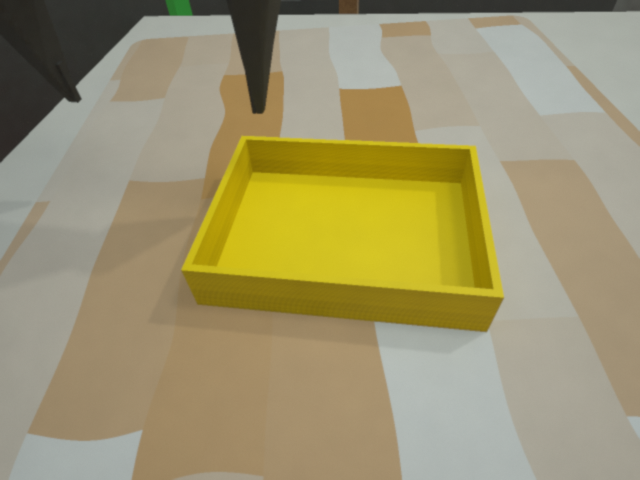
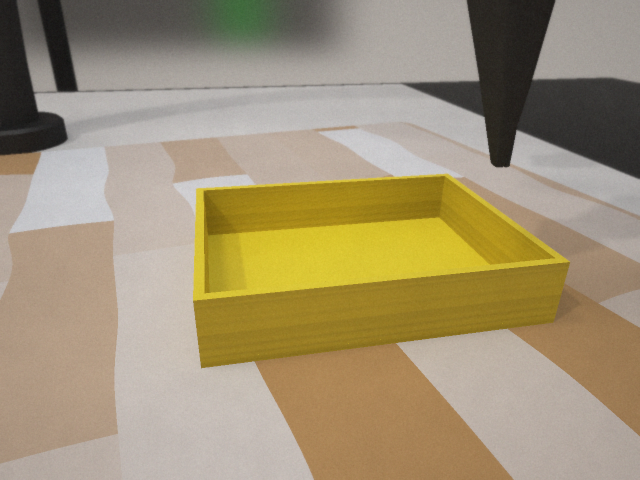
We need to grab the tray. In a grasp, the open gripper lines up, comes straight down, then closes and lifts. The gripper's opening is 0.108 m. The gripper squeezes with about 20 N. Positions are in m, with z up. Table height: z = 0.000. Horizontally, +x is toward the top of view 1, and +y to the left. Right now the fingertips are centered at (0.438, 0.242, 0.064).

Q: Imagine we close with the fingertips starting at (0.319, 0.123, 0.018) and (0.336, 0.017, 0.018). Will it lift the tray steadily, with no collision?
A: No
